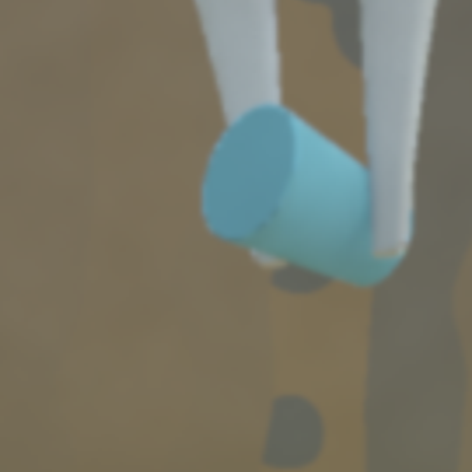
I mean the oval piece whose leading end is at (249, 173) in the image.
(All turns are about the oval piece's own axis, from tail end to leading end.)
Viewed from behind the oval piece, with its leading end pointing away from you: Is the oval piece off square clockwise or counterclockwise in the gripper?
counterclockwise
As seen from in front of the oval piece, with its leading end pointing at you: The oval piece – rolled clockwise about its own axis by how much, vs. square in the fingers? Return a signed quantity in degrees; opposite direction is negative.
30.8
